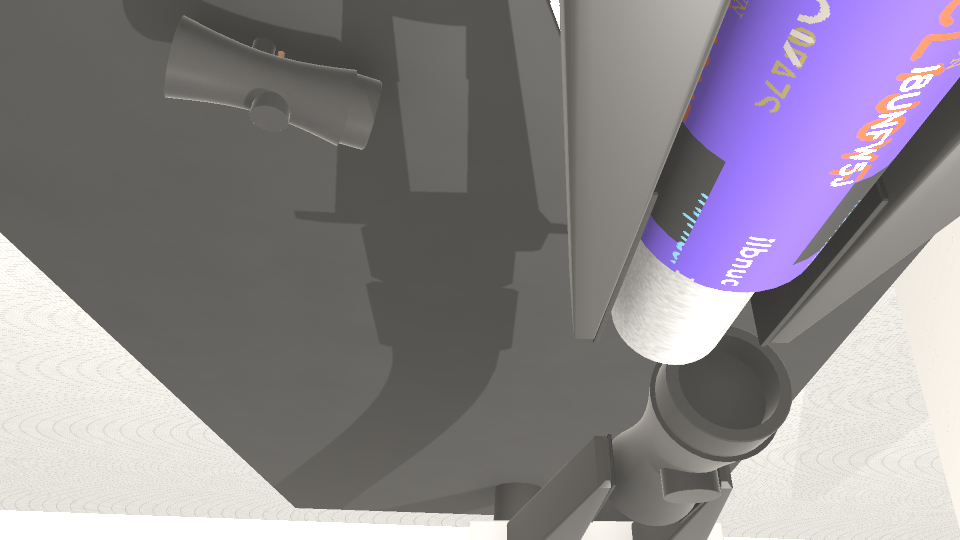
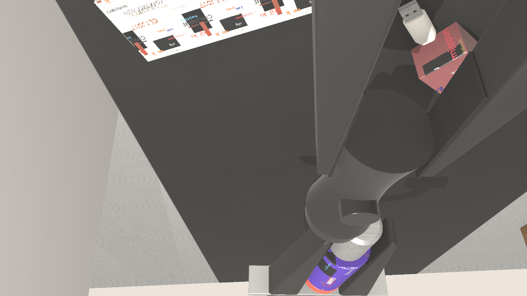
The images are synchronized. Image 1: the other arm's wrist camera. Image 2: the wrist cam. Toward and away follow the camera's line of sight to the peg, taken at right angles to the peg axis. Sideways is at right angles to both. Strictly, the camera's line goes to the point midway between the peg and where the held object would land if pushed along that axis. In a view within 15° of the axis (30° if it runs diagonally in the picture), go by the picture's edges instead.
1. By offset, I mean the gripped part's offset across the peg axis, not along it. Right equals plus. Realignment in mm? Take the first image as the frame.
-17.4 mm

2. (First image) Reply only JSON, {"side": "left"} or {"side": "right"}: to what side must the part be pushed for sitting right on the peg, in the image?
{"side": "left"}

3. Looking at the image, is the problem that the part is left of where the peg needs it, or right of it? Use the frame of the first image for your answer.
It's right of it.
